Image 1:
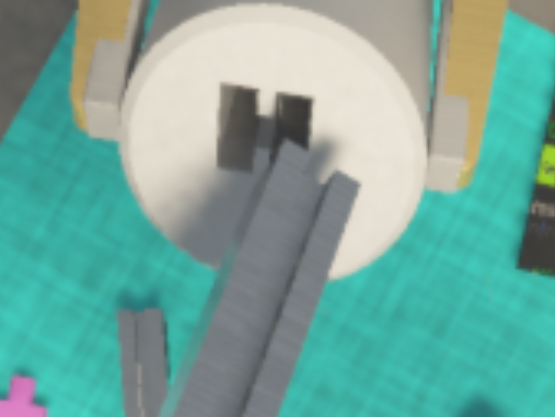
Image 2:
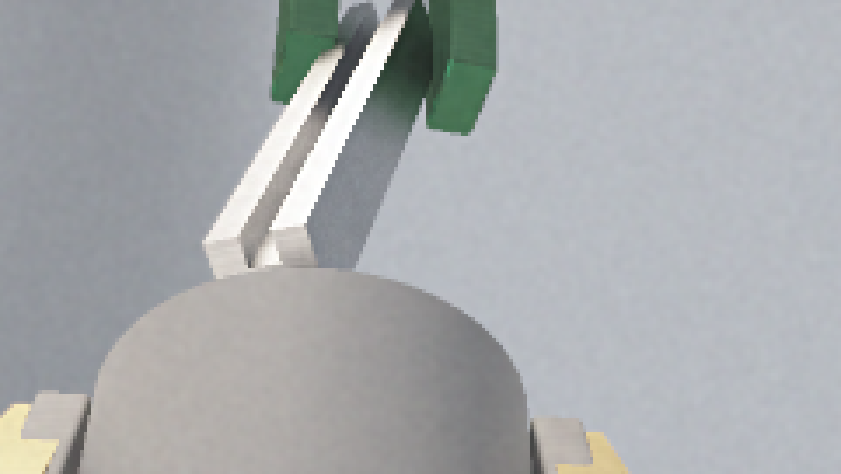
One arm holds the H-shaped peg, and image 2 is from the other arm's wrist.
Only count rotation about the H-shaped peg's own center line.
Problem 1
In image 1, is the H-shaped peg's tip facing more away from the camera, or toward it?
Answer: Away

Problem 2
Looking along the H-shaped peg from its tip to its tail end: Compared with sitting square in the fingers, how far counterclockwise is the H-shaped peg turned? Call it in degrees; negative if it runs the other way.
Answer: 29

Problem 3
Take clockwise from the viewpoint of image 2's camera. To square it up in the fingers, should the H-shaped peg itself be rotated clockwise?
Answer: Yes

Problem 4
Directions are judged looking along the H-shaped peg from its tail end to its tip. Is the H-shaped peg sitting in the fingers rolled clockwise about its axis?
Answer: Yes

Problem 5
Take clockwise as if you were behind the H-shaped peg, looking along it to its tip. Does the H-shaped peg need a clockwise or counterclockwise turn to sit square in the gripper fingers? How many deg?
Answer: Counterclockwise, 29°
